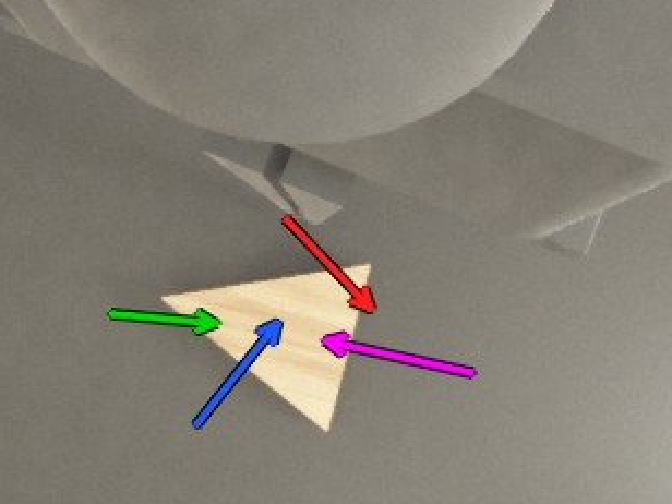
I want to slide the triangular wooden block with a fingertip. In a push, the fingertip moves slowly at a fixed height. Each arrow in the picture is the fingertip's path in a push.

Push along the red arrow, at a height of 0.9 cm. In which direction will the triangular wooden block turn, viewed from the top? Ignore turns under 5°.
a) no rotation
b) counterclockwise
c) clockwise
c
